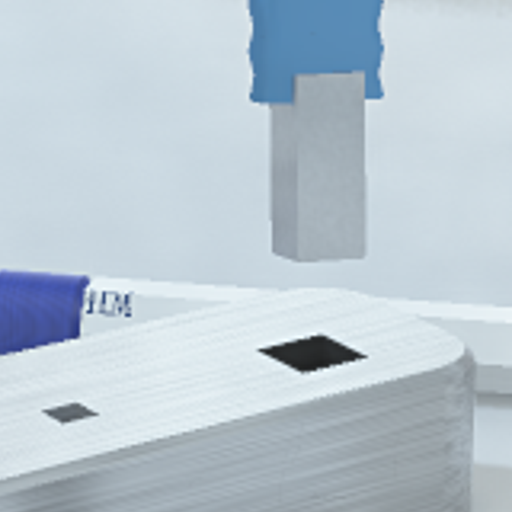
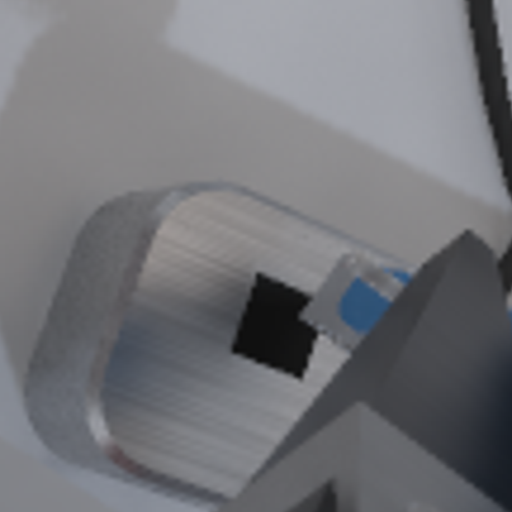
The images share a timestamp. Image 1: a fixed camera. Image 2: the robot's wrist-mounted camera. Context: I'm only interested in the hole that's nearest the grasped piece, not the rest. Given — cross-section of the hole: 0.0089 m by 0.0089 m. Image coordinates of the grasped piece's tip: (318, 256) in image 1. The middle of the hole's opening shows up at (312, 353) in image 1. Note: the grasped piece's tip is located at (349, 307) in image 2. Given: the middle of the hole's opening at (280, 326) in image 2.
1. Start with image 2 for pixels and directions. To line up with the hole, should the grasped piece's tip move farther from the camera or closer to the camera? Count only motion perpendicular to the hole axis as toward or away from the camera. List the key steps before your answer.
Image 2: tip at (349, 307), hole at (280, 326)
Image 1: tip at (318, 256), hole at (312, 353)
Let g be the gap along the axis, d the offset away from image 2's camera, and s the offset downward in image 2
s ≈ -2.0 mm
In image 2 it looks 6.8 mm out along the axis: 0.43 g + 0.9 d + 0.01 s = 6.8
In image 1 it looks 10.4 mm out along the axis: 0.94 g - 0.29 d + 0.19 s = 10.4
Solving: g = 12.0 mm, d = 1.8 mm
Answer: Closer
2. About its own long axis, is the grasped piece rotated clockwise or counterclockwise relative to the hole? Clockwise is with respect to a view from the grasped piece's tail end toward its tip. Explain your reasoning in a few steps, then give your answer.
Across its tip, its midline runs from (327, 338) to (371, 275)
Matched to the hole, that would run from (334, 342) to (364, 271)
So it's rolled about 13° clockwise
Answer: Clockwise
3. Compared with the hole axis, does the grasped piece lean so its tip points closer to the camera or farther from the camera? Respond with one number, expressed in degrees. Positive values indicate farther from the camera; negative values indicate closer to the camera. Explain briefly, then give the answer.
If it were straight, the grasped piece would be seen about 28° from end-on
It's seen about 20° from end-on
Its tail end leans 28 - 20 = 8° closer to the camera, so its tip points farther from the camera
Answer: 8
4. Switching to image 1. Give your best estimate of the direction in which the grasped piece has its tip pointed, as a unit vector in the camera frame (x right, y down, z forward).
[0.00, 0.99, 0.13]
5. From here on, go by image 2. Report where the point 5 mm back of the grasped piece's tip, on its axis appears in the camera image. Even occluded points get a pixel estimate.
(366, 312)
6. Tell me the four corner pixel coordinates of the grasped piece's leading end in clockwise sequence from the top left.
(342, 253), (400, 297), (356, 360), (297, 316)
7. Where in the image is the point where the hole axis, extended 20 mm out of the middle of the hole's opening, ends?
(370, 327)
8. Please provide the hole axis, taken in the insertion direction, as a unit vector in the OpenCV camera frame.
[-0.61, 0.00, 0.80]
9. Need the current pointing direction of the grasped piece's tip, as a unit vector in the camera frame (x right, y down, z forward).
[-0.48, -0.12, 0.87]
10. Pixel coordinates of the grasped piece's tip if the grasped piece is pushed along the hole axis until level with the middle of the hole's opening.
(296, 307)
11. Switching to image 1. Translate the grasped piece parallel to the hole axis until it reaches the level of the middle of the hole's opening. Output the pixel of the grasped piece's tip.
(318, 362)
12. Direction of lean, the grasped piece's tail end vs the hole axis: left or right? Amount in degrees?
Left, 1°
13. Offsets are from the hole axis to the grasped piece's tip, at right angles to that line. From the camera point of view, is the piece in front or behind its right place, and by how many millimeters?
In front, 2.6 mm
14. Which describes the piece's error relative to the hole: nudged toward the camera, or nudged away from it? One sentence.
It's nudged toward the camera.
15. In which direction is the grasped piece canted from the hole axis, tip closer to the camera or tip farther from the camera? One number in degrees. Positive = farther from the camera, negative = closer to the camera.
-11
